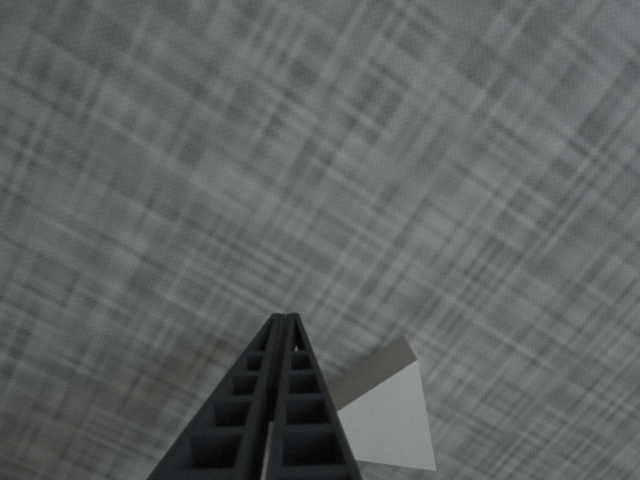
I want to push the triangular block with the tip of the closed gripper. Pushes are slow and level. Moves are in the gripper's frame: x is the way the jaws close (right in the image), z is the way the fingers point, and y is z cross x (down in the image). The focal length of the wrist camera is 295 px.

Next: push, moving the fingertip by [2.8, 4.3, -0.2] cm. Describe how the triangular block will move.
It slides, and turns counterclockwise by about 25° (seen from above).
